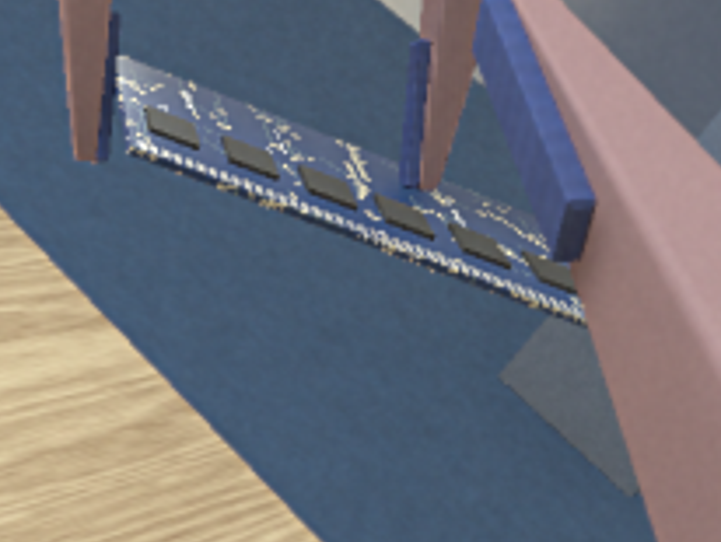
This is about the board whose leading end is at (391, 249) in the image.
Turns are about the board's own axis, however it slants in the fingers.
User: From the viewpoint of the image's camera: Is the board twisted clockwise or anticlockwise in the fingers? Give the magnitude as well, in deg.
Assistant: 17° clockwise
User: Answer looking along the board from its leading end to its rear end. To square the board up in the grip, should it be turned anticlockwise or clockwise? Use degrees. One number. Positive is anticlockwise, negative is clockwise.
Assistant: 17
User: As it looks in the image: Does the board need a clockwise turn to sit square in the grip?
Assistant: No
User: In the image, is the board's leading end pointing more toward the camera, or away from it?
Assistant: Toward
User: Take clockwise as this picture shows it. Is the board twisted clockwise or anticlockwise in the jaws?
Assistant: Clockwise
